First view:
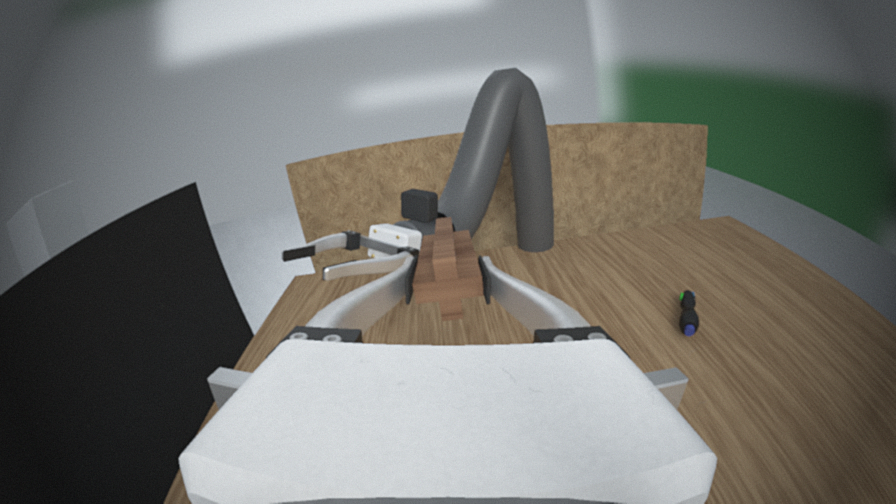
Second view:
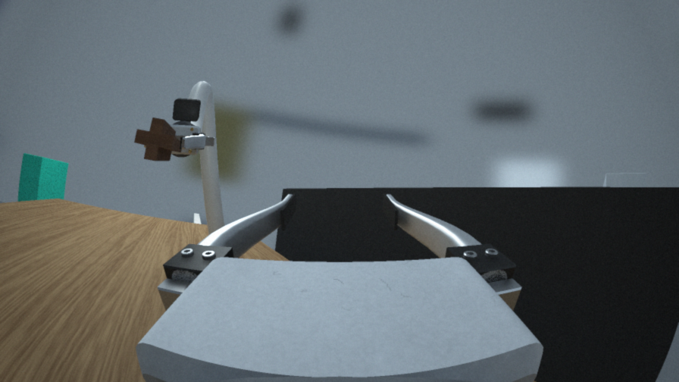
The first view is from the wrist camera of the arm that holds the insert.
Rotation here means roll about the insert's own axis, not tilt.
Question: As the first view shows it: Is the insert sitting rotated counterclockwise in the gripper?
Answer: Yes

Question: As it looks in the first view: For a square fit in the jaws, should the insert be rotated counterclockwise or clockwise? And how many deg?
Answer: Clockwise, 7.4°
